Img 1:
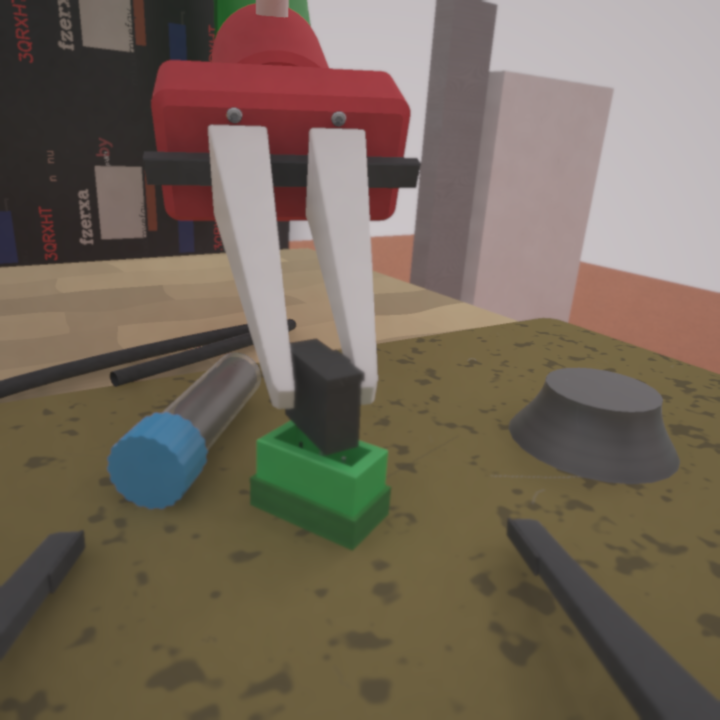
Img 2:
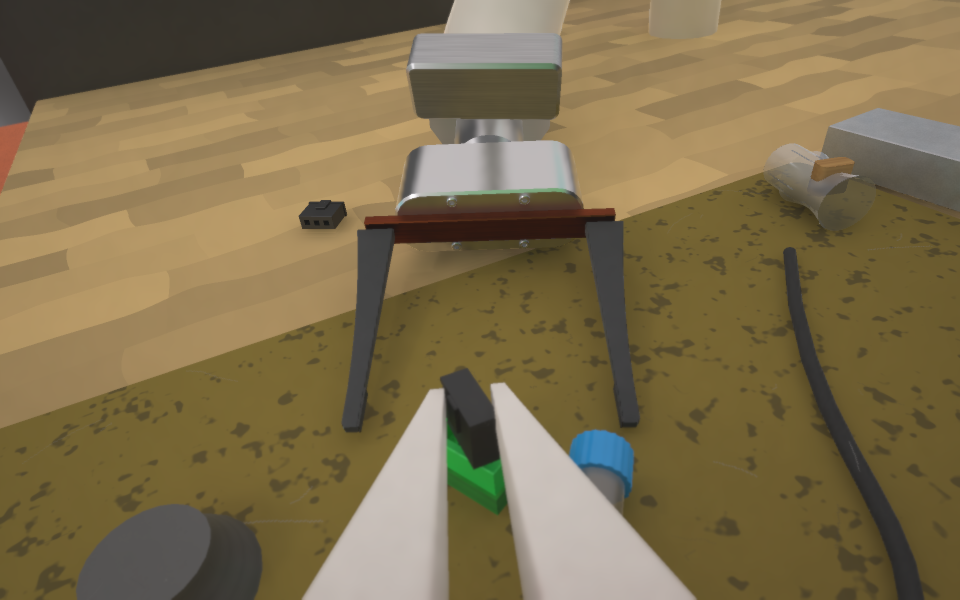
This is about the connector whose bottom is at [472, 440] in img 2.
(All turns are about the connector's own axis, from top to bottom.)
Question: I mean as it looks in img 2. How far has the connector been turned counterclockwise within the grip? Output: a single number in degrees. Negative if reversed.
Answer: +20
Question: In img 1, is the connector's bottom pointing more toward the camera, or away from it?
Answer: away
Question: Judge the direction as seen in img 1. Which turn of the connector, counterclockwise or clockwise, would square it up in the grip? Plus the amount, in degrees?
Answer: clockwise, 20 deg
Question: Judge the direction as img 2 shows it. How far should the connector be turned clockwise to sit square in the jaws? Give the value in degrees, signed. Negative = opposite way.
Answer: +20
